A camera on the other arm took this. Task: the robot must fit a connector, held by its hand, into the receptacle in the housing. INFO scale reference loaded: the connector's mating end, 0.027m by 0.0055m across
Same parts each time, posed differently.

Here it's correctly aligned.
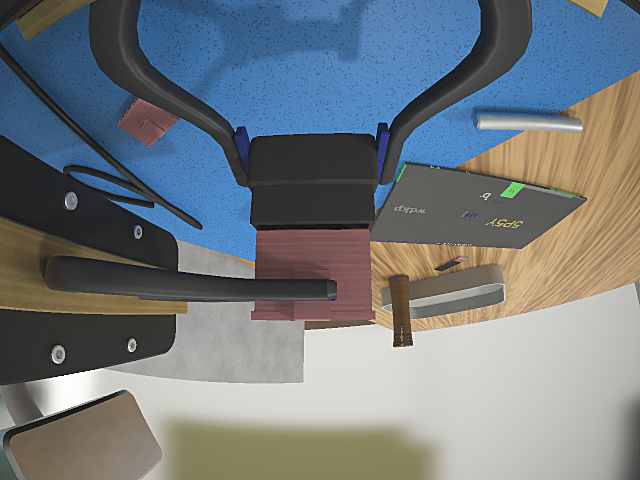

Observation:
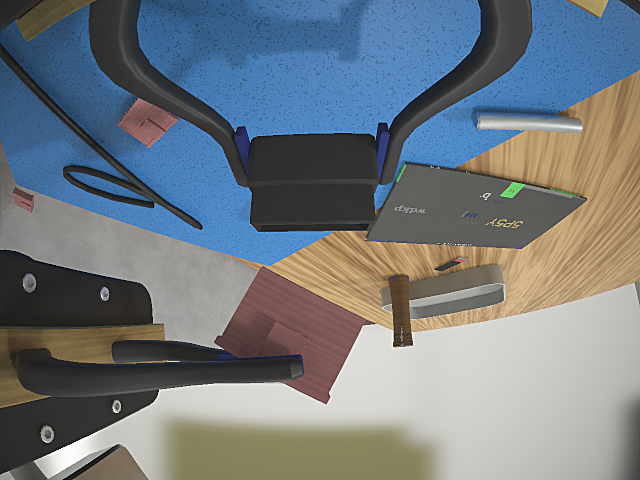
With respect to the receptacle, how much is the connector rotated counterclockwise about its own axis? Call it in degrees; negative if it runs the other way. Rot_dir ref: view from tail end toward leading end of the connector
-2

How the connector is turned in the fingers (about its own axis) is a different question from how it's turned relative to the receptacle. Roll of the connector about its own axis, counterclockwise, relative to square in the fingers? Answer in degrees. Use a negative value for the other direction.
2

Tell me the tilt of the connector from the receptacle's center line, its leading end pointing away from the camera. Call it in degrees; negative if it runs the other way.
9

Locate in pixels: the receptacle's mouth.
[312, 227]

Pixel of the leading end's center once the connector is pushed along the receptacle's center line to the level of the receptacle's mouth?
[312, 227]

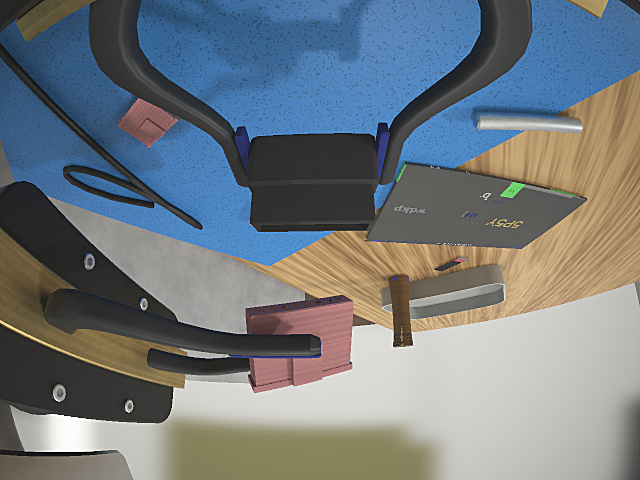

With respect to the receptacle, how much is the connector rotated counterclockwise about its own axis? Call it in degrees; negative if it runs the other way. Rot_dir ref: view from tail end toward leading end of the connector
-28

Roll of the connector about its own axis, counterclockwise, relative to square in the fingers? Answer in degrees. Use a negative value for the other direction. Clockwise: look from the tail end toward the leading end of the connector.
-30

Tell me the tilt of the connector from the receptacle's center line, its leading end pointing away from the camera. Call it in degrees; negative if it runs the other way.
-21

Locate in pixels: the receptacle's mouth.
[312, 227]

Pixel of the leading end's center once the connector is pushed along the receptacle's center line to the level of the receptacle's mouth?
[301, 230]

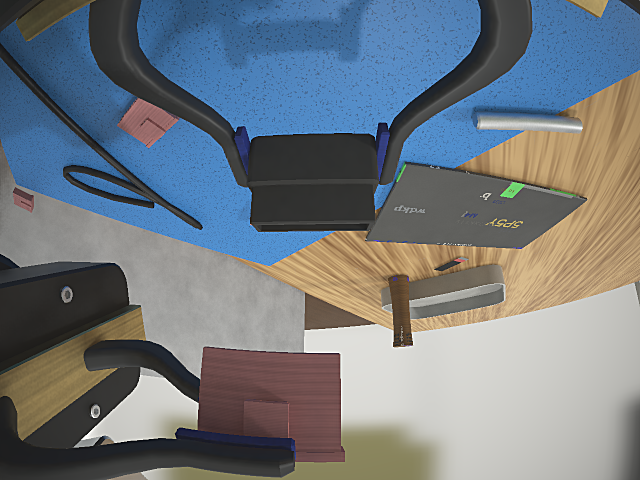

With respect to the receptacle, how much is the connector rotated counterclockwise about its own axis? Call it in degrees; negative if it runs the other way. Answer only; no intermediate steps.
-3

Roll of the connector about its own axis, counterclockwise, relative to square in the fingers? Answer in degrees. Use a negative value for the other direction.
1

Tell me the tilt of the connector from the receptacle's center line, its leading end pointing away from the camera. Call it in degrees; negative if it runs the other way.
17

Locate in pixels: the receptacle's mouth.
[312, 227]

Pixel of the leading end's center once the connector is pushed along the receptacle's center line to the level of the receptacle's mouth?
[273, 214]
